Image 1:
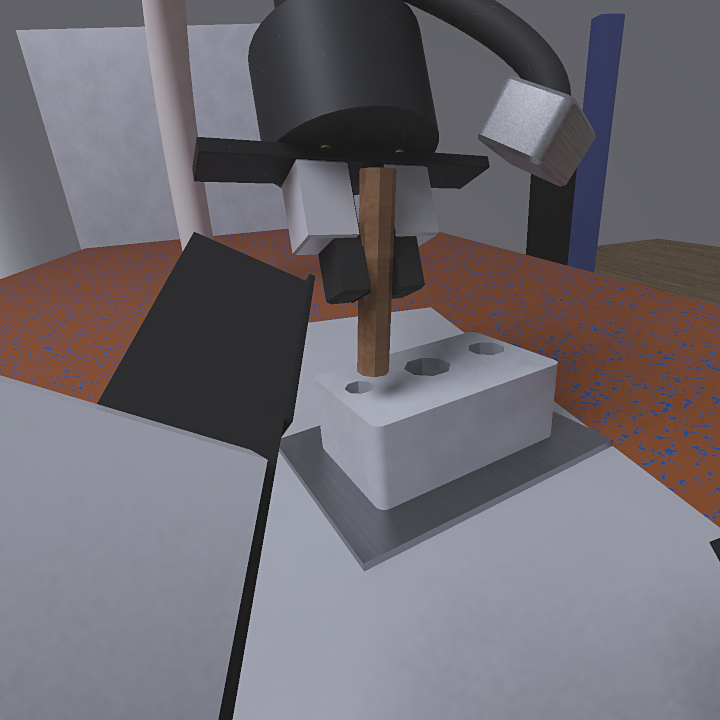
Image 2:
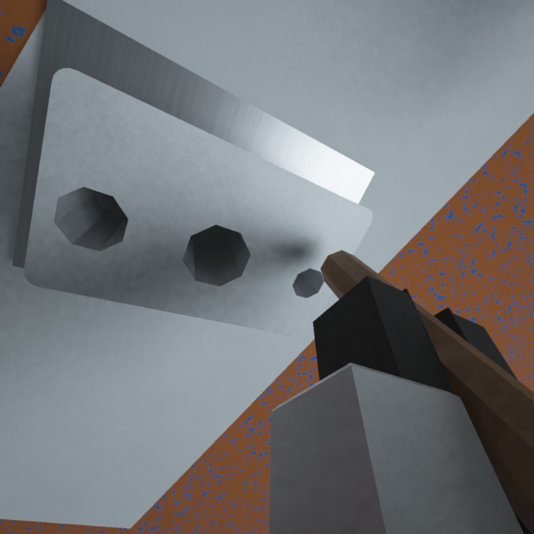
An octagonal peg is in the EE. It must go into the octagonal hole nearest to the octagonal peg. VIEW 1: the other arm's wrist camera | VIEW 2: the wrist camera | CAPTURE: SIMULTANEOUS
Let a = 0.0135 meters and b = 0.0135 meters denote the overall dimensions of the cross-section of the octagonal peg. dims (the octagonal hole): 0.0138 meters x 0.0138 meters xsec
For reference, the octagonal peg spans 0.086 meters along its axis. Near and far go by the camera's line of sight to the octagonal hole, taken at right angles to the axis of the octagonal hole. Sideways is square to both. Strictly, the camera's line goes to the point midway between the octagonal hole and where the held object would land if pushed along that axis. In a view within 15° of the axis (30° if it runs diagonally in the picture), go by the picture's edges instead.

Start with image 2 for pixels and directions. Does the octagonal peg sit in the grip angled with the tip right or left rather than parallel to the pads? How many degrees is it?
0 degrees
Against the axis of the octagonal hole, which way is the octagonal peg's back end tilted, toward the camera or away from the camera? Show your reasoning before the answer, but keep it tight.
If it were straight, the octagonal peg would be seen about 40° from end-on
It's seen about 34° from end-on
Its back end leans 40 - 34 = 6° toward the camera, so its tip points away from the camera
Answer: Toward
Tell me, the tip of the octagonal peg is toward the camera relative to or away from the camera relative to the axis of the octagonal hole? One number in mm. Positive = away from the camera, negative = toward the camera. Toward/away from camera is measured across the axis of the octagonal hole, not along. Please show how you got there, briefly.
Image 2: tip at (338, 268), octagonal hole at (308, 283)
Image 1: tip at (373, 371), octagonal hole at (359, 387)
Let g be the gap along the axis, d the offset away from image 2's camera, and s the offset to the right in image 2
s ≈ 13.0 mm
In image 2 it looks 2.6 mm out along the axis: 0.61 g + 0.79 d - 0.07 s = 2.6
In image 1 it looks 6.7 mm out along the axis: 0.9 g - 0.02 d - 0.43 s = 6.7
Solving: g = 13.5 mm, d = -6.0 mm
Answer: -6.0
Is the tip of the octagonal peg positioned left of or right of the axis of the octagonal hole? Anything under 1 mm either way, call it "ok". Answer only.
Right
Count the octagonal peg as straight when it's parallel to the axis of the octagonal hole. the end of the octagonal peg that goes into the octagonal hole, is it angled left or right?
right
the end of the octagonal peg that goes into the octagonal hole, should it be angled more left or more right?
left
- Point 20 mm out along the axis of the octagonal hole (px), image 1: (356, 349)
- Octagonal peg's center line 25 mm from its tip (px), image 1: (374, 318)
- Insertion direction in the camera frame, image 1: [0.08, 0.93, 0.37]
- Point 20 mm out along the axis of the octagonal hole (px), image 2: (329, 309)
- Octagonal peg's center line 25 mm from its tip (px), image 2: (374, 302)
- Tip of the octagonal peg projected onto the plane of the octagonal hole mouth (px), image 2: (322, 254)
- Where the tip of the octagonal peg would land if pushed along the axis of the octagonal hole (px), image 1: (374, 397)
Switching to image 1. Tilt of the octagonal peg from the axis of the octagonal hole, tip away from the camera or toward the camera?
Toward
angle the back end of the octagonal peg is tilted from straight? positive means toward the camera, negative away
-3°
